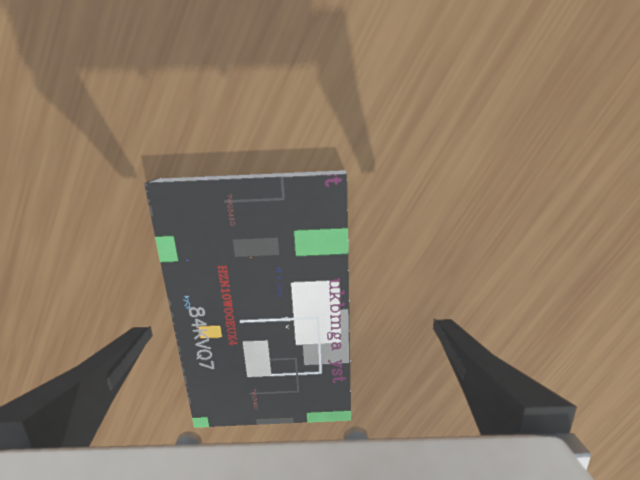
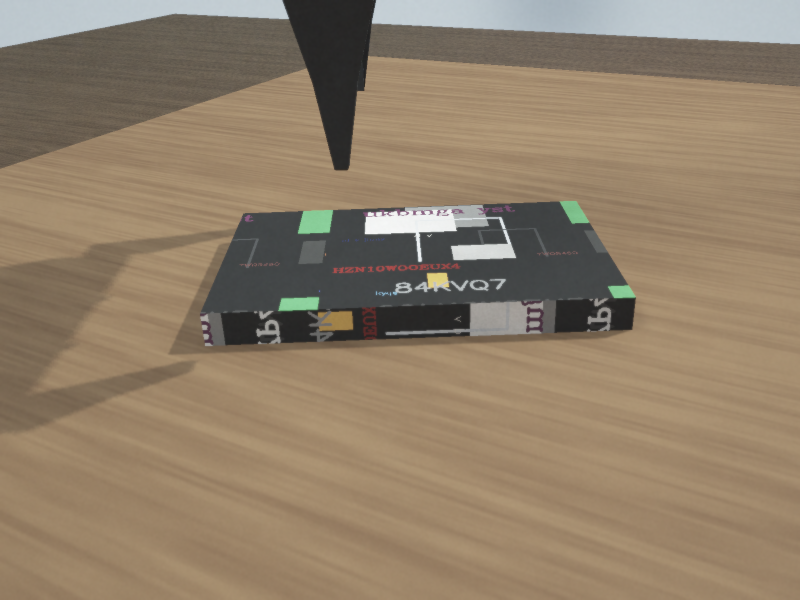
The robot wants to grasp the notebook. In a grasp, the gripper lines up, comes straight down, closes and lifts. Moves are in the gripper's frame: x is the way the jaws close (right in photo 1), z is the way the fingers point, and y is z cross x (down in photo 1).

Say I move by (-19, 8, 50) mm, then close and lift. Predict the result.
It's held firmly, and lifts cleanly.
